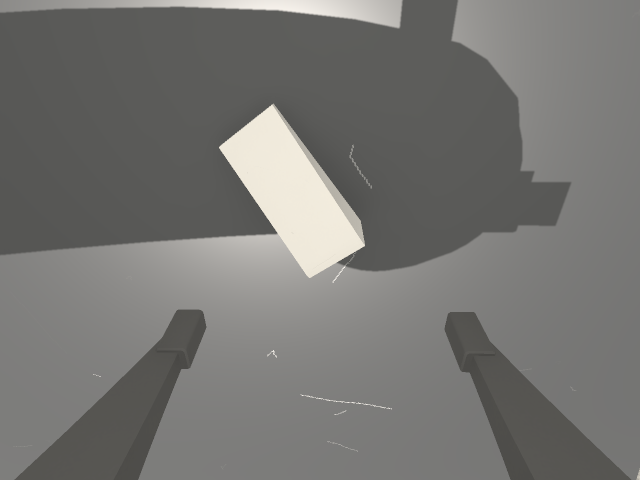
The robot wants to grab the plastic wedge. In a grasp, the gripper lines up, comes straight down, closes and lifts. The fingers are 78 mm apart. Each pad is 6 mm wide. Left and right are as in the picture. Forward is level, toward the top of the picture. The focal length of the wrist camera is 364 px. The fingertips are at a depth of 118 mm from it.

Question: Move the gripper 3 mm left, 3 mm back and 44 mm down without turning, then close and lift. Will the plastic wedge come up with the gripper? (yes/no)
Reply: no
